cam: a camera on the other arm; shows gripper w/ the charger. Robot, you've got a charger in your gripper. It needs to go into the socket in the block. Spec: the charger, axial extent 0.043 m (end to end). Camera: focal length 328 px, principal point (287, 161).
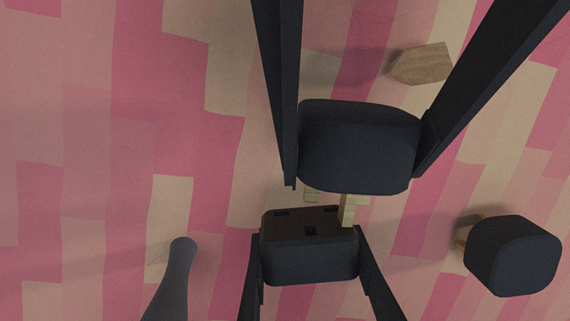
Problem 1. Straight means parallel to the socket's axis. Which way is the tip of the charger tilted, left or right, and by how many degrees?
Left, 9.3 degrees
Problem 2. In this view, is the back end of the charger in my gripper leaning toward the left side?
No
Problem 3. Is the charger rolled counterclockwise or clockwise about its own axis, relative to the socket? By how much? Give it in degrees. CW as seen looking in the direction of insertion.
counterclockwise, 1.1°
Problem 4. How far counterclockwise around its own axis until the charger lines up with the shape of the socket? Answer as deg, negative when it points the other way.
-1.1
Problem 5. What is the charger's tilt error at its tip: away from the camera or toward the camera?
The tip is off by 2.1° away from the camera.
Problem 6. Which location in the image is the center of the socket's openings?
(308, 221)
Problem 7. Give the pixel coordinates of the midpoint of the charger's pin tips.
(340, 213)
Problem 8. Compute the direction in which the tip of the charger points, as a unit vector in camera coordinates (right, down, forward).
[-0.09, 0.94, 0.33]
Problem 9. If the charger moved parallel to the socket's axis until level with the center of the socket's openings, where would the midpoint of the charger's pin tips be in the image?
(340, 220)
